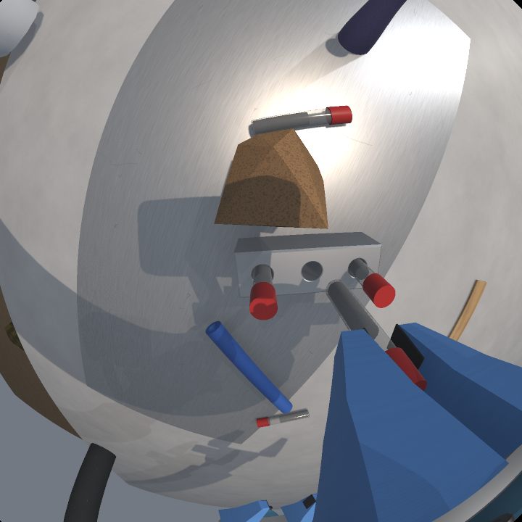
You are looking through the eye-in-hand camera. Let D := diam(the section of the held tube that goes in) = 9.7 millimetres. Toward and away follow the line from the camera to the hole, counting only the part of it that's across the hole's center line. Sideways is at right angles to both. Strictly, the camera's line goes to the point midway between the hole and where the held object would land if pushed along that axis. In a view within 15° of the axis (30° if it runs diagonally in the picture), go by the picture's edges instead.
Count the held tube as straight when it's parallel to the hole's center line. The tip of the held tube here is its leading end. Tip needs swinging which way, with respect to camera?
Away from the camera.
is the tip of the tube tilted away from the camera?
no
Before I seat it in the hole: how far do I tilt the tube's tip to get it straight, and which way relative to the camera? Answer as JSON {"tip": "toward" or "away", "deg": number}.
{"tip": "away", "deg": 2}
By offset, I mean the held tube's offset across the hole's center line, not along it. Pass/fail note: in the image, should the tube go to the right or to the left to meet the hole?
To the left
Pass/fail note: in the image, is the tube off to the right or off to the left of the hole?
Off to the right
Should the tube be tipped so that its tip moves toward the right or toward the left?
Its tip should move toward the right.
